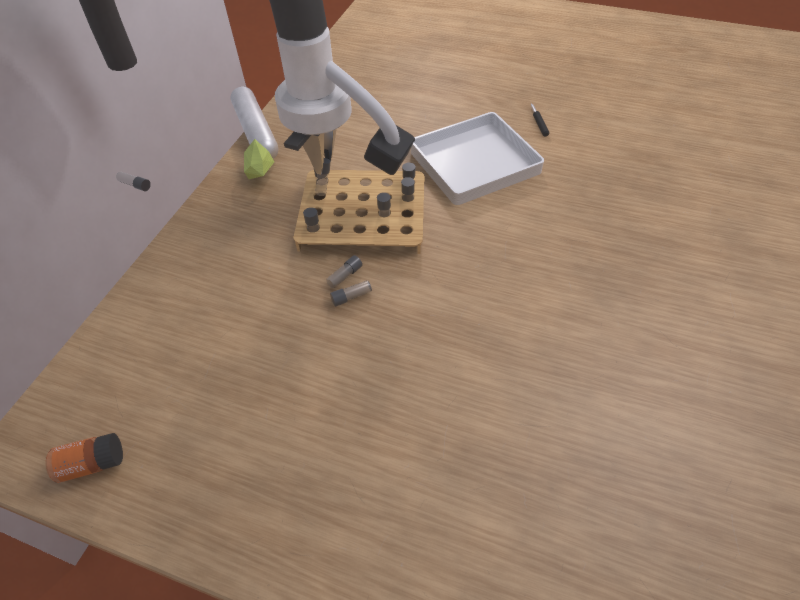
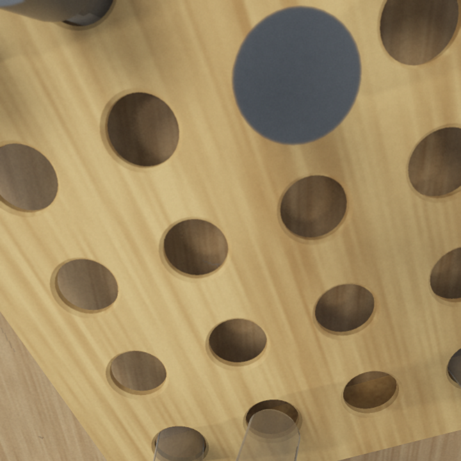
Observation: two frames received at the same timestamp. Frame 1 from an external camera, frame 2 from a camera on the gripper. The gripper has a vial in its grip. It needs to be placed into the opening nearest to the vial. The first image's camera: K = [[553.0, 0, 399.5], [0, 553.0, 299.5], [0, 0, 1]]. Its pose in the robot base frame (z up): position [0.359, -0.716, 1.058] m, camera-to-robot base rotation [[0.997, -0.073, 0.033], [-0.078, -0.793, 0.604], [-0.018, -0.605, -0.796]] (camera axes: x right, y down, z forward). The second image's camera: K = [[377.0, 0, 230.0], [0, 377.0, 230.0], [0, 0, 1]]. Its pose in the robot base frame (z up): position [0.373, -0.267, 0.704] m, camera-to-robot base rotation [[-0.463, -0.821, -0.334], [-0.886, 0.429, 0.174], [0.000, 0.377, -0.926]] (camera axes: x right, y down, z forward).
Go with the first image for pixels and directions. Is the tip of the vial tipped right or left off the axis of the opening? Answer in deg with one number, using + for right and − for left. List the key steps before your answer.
Tip at [320, 193]
30 mm back along its center line: [323, 169]
If it were straight, that would be at [317, 172]
The difference has a component of 6.6 px right
At about 0.93 px/mm, that's 6.6 / 0.93 = 7.1 mm
Its tail end leans asin(7.1 / 30) = 14° that way, so its tip points left
Answer: -14
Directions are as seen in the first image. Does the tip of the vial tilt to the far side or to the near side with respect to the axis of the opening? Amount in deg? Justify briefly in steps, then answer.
If it were straight, the vial would be seen about 49° from end-on
It's seen about 62° from end-on
Its tail end leans 62 - 49 = 13° to the far side, so its tip points to the near side
Answer: Near side, 13 degrees
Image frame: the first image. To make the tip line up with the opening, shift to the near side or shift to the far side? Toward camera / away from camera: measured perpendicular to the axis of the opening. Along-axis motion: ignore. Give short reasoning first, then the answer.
The first image: tip at [320, 193], opening at [319, 195]
The second image: tip at [274, 428], opening at [272, 421]
Let g be the gap along the axis, d the offset away from the first image's camera, and s the offset to the right in the first image
s ≈ 1.9 mm
In the first image it looks 2.0 mm out along the axis: 0.75 g + 0.66 d = 2.0
In the second image it looks 0.3 mm across the axis (right is positive): -0.89 d - 0.46 s = 0.3
Solving: g = 3.8 mm, d = -1.3 mm
Answer: Far side
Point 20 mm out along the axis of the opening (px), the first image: [317, 182]
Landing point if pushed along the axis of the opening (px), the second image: [273, 415]
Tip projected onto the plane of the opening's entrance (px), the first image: [321, 196]
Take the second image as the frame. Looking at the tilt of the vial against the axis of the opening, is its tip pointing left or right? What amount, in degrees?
Right, 17 degrees
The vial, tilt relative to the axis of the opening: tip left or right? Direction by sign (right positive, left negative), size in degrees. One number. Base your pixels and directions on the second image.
17
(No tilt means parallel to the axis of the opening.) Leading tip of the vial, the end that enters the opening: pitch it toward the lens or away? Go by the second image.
Toward the lens
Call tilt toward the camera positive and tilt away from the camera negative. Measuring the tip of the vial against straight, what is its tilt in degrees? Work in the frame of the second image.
-7°
